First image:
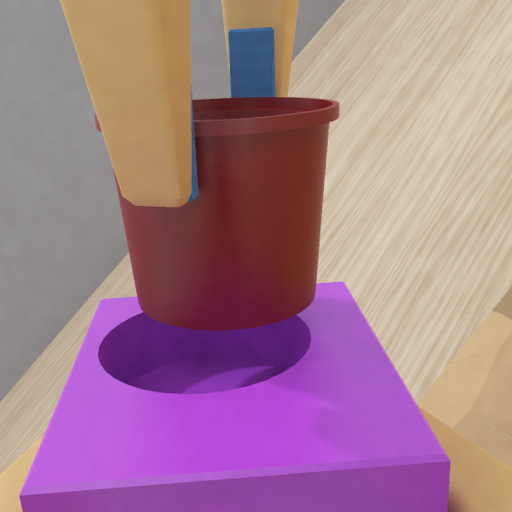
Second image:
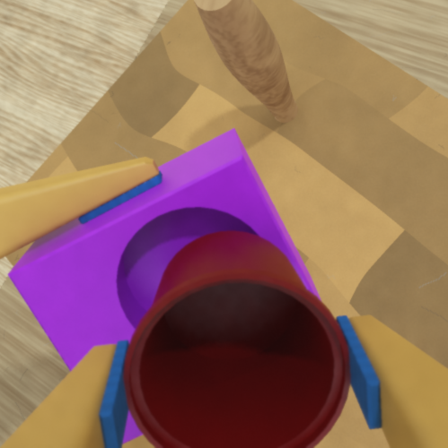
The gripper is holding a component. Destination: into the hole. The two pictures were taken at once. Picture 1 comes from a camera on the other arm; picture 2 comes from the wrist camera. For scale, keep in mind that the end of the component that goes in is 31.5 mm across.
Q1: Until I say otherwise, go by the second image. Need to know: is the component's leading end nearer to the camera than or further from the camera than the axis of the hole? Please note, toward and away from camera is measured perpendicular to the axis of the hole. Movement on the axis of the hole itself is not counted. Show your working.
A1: The second image: leading end at [229, 297], hole at [196, 283]
The first image: leading end at [226, 292], hole at [204, 338]
Let g be the gap along the axis, d the offset away from the second image's camera, and s the offset to the right in the second image
s ≈ 7.4 mm
In the second image it looks 3.0 mm out along the axis: 0.39 g + 0.92 d - 0.06 s = 3.0
In the first image it looks 7.8 mm out along the axis: 0.9 g - 0.2 d + 0.38 s = 7.8
Solving: g = 5.8 mm, d = 1.3 mm
So: Further
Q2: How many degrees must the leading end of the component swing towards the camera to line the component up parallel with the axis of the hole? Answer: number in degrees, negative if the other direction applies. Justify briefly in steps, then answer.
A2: If it were straight, the component would be seen about 24° from end-on
It's seen about 25° from end-on
Its rear end leans 25 - 24 = 1° further from the camera, so its leading end points nearer to the camera
So: -1
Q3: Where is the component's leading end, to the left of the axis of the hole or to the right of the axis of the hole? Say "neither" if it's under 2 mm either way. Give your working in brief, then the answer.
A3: Leading end at [229, 297], hole at [196, 283]
Gap along the axis ≈ 5.8 mm
Pushed straight in, it lands at [228, 287]
Its miss has a component of 32.0 px to the right
Scale that way ≈ 4.34 px/mm
Offset = 32.0 / 4.34 = 7.4 mm
So: Right
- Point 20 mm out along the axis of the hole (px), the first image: [195, 227]
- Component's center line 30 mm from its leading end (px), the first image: [218, 122]
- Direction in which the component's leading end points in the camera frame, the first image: [0.04, 0.94, 0.34]
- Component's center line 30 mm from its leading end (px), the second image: [237, 371]
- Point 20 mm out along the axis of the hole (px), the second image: [195, 322]
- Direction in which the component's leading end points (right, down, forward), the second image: [-0.05, -0.24, 0.97]
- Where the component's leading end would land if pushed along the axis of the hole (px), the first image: [228, 322]
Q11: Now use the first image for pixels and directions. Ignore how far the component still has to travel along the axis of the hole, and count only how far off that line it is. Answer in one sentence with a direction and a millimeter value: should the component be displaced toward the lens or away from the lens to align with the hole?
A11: It should be displaced 6.0 mm toward the lens.
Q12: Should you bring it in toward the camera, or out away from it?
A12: In toward the camera
